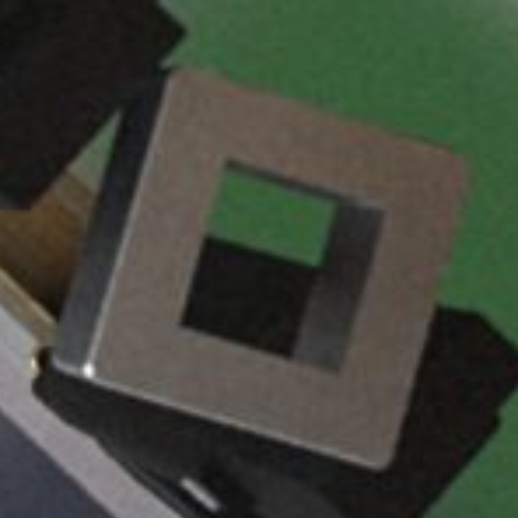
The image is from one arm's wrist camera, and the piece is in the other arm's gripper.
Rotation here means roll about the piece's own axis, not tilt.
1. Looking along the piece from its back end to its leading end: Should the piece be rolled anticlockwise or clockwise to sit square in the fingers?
Anticlockwise
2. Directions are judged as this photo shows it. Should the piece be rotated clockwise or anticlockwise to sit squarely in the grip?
Clockwise
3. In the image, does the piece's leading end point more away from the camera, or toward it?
Toward
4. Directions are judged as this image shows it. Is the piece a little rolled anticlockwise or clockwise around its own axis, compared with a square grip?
Anticlockwise
